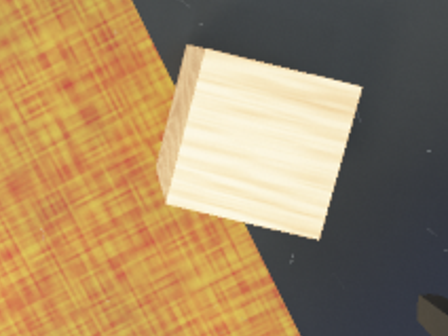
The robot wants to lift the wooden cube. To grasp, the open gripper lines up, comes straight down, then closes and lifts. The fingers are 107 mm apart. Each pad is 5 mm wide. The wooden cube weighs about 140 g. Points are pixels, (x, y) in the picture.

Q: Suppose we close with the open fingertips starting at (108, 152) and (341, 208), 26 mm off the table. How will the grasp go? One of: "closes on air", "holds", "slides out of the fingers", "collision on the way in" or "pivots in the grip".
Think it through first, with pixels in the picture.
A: Way in: clear.
The fingers overlap it by 35 mm from their tips.
Width at the pads: 60 mm
Once gripped, the pads press on it head-on.
Weight: about 140 g
Center of mass: (246, 132), 24 mm horizontally from the middle of where it's gripped
The pads can hold that.
Answer: holds
